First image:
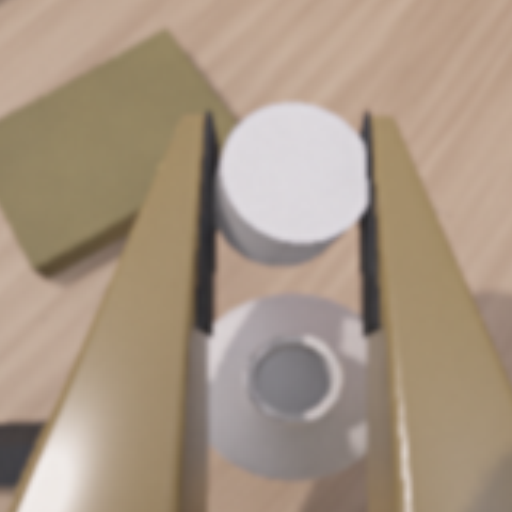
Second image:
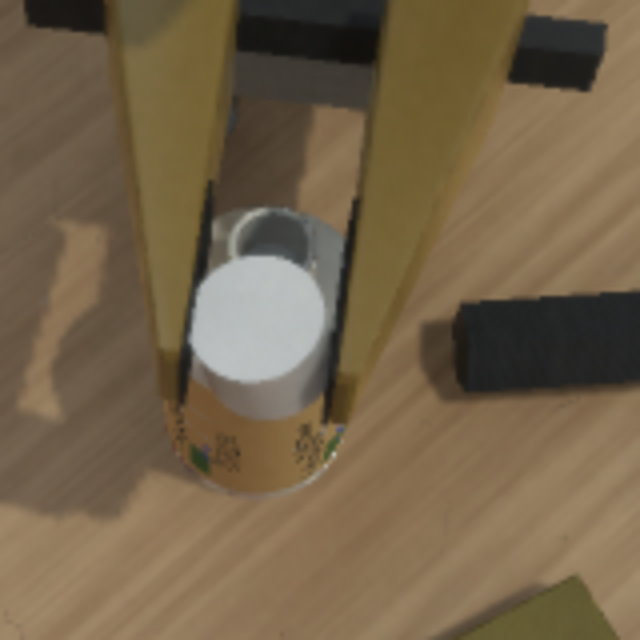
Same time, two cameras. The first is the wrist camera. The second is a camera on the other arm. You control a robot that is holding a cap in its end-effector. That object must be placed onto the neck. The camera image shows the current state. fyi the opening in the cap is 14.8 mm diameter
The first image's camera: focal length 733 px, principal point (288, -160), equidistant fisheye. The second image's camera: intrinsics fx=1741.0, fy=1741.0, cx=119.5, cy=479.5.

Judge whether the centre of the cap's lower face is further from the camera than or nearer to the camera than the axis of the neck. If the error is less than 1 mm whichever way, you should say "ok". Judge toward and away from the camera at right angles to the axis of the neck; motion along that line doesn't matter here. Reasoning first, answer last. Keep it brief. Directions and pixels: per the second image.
Lower end at (270, 359), neck at (272, 246)
Gap along the axis ≈ 12.6 mm
Pushed straight on, it lands at (266, 391)
Its miss has a component of 145.3 px nearer to the camera
Scale that way ≈ 5.96 px/mm
Offset = 145.3 / 5.96 = 24.4 mm
Answer: Nearer
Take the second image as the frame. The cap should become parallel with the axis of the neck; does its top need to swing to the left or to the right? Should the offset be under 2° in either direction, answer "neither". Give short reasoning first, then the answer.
Lower end at (270, 359)
10 mm back along its center line: (260, 331)
If it were straight, that would be at (273, 332)
The difference has a component of 13.4 px to the left
At about 7.18 px/mm, that's 13.4 / 7.18 = 1.9 mm
Its top leans asin(1.9 / 10) = 11° that way, so its lower end points to the right
Answer: Right
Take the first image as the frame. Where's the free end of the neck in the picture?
(293, 378)
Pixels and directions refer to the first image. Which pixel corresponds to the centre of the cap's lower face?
(278, 205)
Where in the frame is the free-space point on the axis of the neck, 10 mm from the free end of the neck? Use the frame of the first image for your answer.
(294, 372)
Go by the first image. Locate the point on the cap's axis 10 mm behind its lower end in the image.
(291, 182)
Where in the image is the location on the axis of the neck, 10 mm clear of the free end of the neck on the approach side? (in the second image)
(276, 216)
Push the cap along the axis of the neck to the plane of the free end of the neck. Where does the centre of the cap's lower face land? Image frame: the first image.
(278, 228)
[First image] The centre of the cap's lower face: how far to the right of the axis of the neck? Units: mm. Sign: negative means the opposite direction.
-2.2
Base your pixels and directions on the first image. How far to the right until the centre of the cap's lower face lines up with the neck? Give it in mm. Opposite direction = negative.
2.2
